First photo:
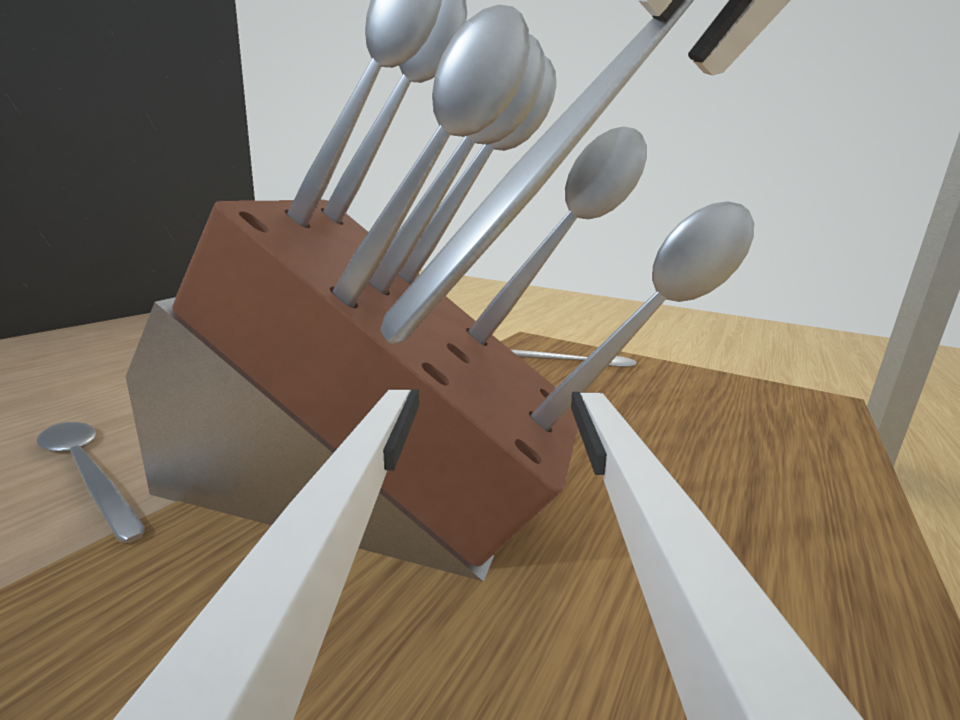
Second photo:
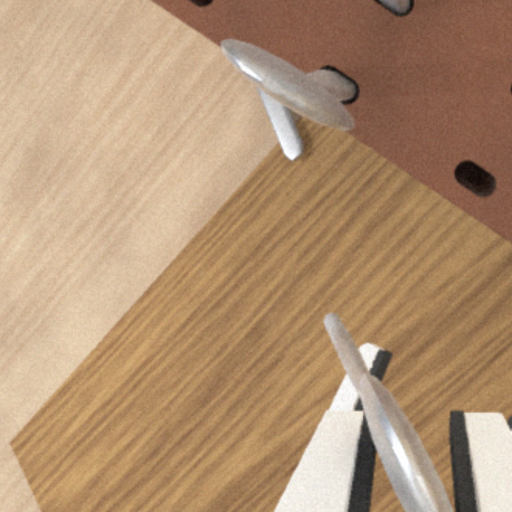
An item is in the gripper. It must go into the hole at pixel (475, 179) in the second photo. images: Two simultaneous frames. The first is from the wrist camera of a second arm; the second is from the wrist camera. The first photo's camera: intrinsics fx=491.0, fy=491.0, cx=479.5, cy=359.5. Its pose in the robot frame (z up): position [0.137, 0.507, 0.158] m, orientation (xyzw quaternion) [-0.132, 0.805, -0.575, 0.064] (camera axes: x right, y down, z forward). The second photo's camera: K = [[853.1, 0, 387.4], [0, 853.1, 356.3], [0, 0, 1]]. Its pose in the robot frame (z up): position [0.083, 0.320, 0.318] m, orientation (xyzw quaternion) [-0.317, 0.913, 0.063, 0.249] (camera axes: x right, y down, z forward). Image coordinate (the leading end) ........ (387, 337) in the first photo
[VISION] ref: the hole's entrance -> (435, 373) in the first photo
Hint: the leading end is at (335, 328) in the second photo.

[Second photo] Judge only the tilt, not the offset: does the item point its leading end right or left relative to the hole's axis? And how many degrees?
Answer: 10° left
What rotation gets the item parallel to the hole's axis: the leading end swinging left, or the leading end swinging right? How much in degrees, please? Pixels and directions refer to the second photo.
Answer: 10° right
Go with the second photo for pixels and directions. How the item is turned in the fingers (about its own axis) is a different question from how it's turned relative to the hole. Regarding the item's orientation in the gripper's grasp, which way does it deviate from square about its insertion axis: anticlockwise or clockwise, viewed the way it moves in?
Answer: Anticlockwise
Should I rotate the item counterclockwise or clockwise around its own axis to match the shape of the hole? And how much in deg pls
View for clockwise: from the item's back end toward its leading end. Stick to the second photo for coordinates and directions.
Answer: 33° counterclockwise
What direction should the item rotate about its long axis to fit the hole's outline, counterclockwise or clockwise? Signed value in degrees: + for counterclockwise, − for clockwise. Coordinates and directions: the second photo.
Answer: 33
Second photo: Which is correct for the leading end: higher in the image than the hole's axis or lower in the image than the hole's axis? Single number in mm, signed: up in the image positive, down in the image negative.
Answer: -39
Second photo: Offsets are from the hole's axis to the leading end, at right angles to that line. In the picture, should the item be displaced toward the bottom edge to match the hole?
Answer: No
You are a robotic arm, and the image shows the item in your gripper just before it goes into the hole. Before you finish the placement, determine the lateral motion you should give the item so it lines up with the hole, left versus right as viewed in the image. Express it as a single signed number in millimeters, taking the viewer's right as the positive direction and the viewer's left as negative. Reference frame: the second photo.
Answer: +40 mm
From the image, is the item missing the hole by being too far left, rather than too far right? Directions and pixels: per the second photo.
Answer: Yes
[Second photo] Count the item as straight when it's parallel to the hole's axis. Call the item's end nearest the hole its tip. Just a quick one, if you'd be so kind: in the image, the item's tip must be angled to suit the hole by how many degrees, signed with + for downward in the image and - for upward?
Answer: -7°
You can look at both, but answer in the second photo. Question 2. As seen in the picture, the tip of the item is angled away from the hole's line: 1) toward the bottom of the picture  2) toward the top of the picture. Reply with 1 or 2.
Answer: 1
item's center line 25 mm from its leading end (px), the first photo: (445, 270)
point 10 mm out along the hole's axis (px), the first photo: (448, 356)
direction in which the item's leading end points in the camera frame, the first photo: [-0.67, 0.71, 0.23]
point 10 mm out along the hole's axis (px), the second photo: (477, 182)
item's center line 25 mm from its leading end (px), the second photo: (342, 343)
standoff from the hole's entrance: 29 mm
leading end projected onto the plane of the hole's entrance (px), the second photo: (344, 303)
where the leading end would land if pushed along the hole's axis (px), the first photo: (339, 406)
